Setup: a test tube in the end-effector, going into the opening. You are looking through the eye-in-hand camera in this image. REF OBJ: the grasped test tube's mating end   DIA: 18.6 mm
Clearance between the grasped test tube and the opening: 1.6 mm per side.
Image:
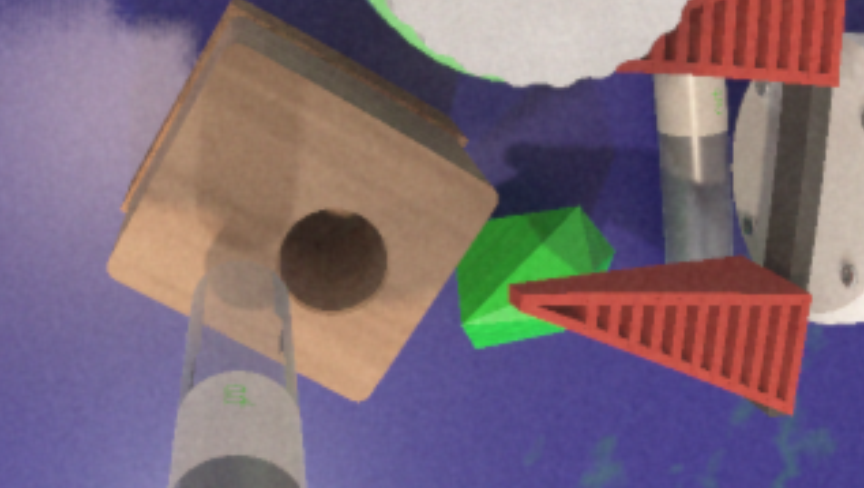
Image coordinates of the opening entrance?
[333, 261]
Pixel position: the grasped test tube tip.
[240, 304]
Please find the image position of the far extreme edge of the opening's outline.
[337, 312]
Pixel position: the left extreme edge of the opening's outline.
[279, 266]
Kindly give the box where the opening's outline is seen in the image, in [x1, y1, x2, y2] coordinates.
[279, 210, 387, 311]
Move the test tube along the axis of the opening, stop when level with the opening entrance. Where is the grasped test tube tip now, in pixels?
[241, 279]
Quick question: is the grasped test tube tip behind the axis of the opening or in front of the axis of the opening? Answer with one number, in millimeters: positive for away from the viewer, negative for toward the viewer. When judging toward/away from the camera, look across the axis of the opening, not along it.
2.1
